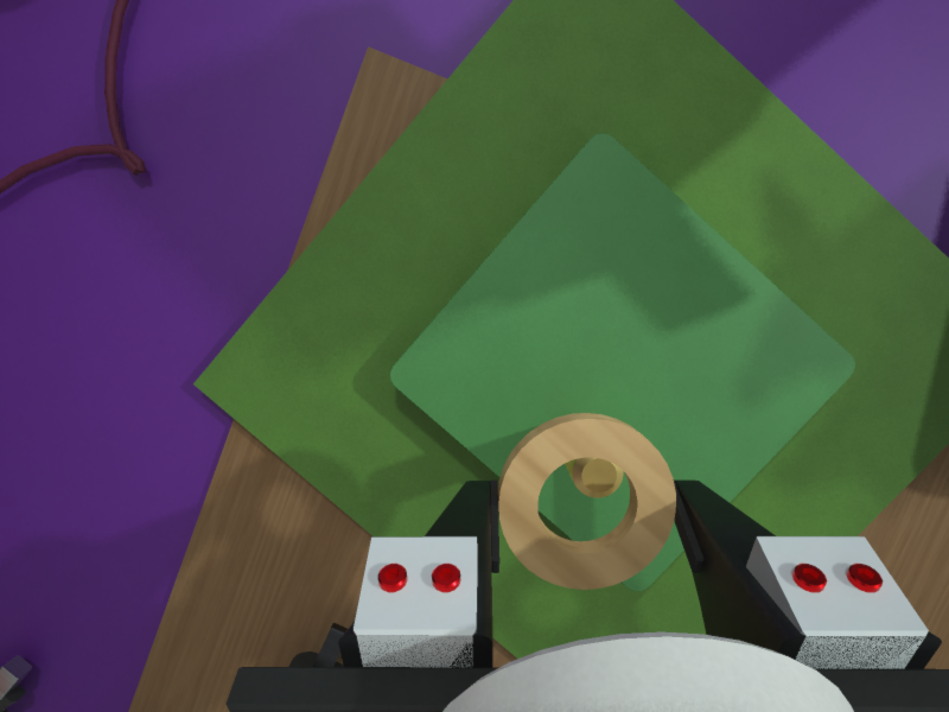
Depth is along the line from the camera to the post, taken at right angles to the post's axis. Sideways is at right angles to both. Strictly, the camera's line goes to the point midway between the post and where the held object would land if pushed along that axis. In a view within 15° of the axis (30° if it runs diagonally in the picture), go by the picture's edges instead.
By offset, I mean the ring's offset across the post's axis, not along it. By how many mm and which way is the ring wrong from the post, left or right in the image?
5.6 mm left

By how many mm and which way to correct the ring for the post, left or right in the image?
5.6 mm right

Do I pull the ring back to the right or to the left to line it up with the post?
right

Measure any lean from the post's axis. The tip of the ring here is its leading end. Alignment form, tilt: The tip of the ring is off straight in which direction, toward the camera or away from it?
The tip is off straight by 2° toward the camera.

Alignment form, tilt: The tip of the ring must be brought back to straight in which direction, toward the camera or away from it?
The tip must be brought back 2° away from the camera.

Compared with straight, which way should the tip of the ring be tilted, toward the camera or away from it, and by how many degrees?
Away from the camera, 2°
